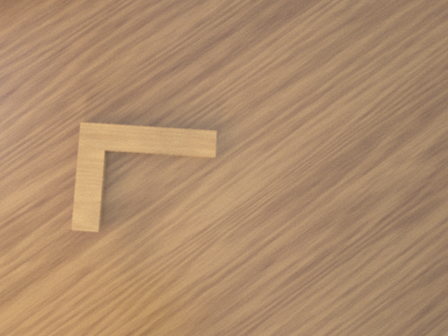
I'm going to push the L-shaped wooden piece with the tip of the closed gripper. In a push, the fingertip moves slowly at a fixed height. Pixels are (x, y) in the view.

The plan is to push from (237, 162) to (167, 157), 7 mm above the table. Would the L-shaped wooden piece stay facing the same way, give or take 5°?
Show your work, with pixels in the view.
In the view, it goes mostly left.
The center of mass is at (126, 158).
The push's line passes through the center of mass.
Pushing left, through the center of mass, slides it with almost no turn.
Answer: Yes.
